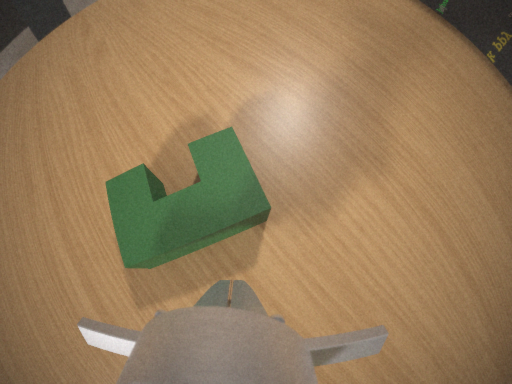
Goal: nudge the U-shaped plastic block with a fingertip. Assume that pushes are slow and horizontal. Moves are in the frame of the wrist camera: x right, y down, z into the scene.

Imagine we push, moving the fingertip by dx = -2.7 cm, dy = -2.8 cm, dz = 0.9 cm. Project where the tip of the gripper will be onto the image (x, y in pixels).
[183, 227]

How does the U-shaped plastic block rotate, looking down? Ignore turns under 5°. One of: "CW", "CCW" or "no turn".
CW

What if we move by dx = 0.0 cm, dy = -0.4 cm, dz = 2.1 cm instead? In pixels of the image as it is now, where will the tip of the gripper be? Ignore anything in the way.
[235, 263]

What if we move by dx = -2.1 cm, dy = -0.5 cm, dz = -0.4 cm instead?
[190, 275]
